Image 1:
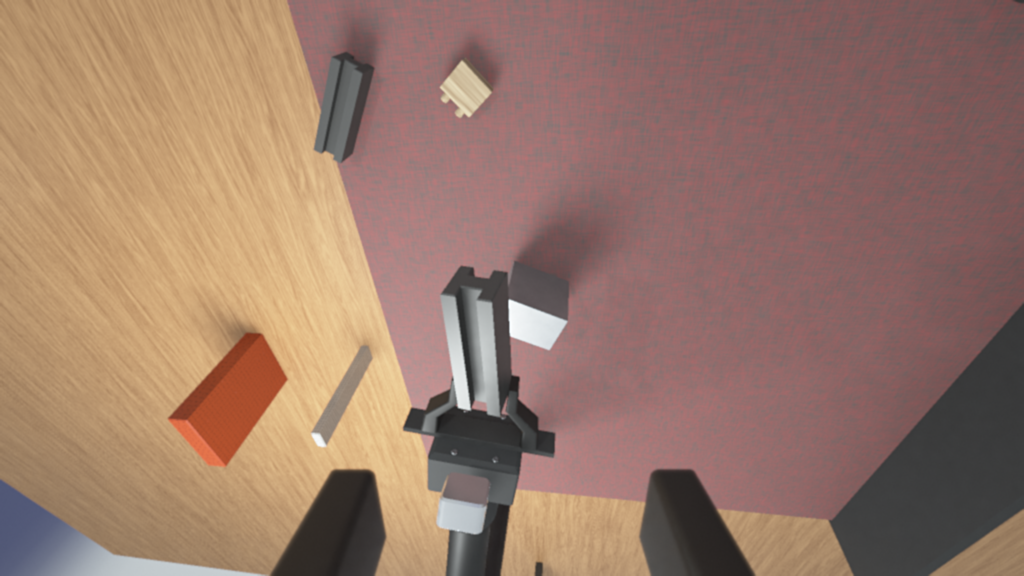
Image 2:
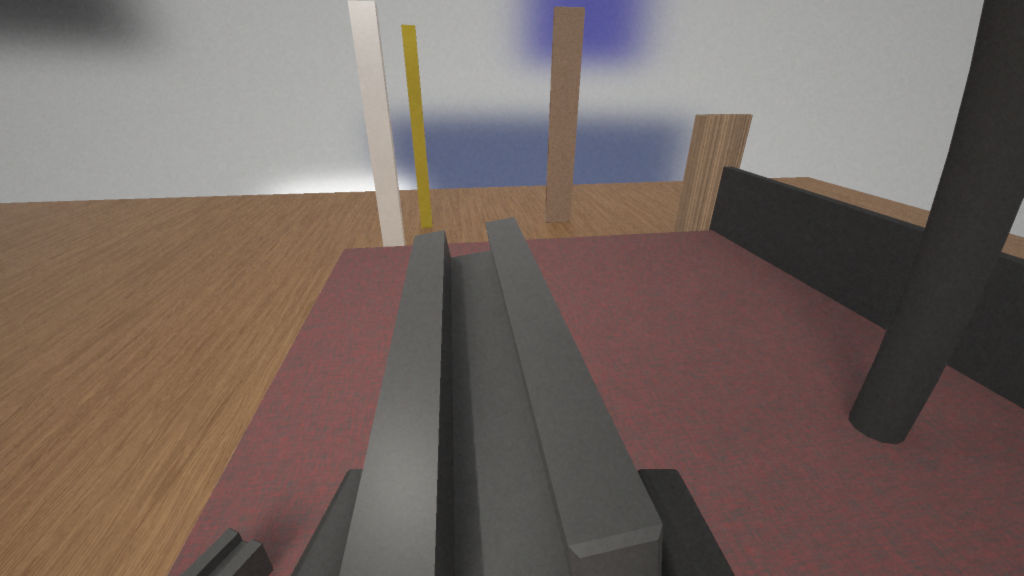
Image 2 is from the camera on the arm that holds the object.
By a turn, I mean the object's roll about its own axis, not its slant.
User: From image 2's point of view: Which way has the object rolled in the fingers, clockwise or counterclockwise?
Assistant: counterclockwise
